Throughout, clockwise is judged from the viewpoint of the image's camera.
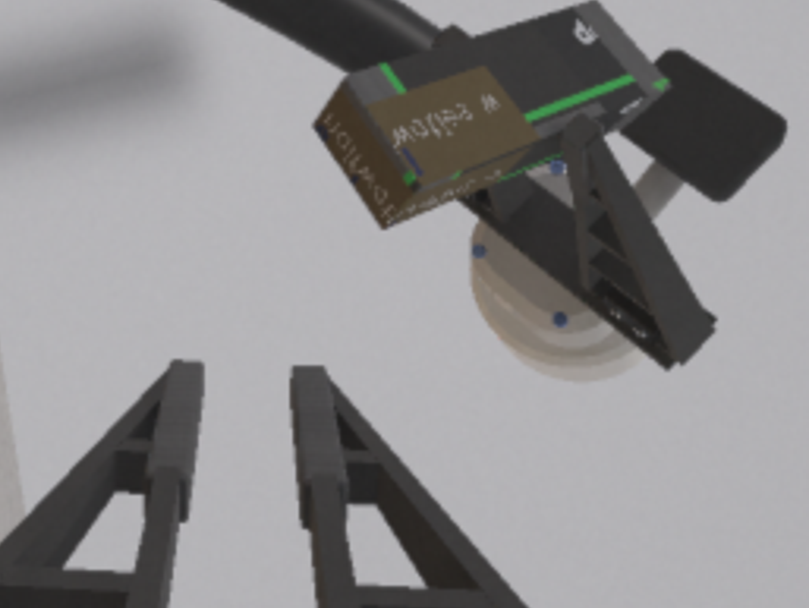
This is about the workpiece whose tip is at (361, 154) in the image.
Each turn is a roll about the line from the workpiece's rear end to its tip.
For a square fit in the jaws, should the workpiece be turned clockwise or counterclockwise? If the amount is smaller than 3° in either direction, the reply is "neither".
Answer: Counterclockwise
